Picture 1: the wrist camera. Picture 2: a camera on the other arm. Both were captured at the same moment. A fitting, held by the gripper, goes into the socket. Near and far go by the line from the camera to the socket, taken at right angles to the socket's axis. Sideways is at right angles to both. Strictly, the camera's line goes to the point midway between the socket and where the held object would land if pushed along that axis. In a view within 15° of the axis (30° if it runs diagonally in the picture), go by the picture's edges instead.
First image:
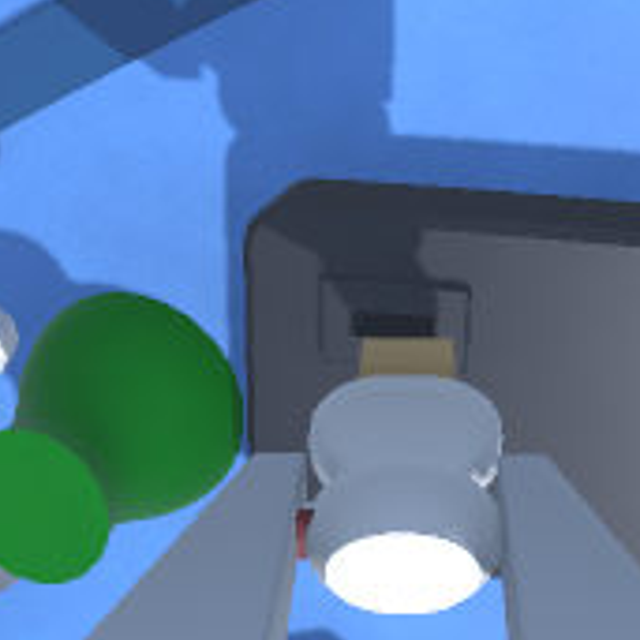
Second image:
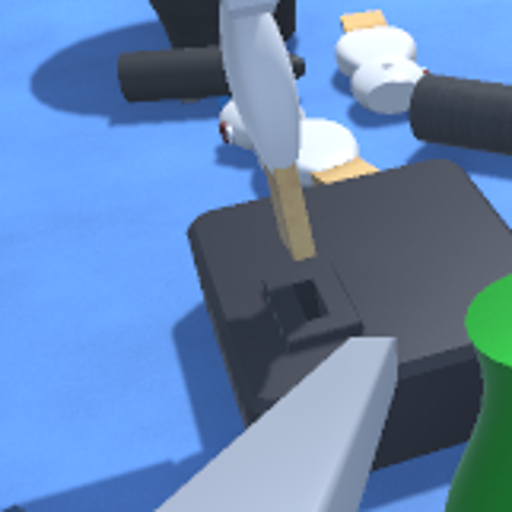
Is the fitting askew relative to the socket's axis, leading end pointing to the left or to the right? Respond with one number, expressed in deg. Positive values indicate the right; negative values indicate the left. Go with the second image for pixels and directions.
1
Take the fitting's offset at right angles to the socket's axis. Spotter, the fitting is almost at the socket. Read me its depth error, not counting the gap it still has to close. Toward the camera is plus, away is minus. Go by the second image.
-4.2 mm
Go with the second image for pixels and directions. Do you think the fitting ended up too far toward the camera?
No
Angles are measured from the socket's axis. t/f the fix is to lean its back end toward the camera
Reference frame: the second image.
true
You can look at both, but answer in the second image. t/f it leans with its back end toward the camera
false
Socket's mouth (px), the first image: [393, 326]
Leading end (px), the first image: [407, 349]
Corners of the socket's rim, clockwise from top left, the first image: [350, 310], [436, 317], [435, 343], [350, 335]
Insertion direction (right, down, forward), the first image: [0.20, -0.38, 0.90]
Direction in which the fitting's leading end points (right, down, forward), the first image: [0.01, -0.39, 0.92]
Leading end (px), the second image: [298, 248]
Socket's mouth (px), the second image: [310, 299]
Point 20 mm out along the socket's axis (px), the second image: [291, 207]
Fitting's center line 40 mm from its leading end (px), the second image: [249, 34]
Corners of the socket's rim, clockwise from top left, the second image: [291, 284], [313, 278], [330, 315], [307, 321]
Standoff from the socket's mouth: 9.0 mm
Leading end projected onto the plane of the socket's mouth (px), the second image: [306, 288]
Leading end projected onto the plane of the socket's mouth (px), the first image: [419, 330]
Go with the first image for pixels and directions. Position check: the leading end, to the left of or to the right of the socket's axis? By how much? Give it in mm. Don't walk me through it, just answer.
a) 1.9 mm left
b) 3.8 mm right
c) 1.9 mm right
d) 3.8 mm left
b
